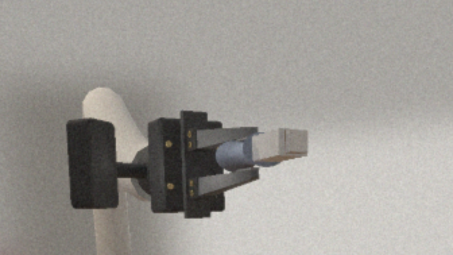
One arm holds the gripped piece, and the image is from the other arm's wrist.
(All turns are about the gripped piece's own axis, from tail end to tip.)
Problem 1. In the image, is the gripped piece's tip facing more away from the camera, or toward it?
toward
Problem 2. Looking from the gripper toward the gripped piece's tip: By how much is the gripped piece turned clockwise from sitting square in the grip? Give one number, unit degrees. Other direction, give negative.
-1
